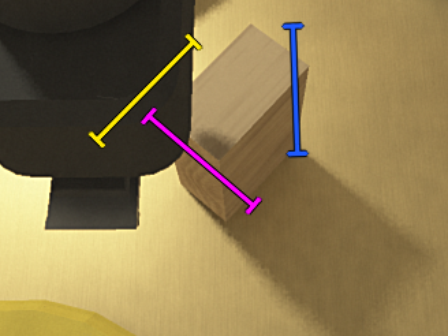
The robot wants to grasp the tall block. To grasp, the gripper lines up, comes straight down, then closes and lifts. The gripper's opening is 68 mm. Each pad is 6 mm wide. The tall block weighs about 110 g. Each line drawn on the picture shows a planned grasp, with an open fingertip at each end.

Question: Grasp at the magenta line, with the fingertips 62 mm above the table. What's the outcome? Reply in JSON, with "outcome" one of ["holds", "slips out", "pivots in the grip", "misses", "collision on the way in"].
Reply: {"outcome": "holds"}
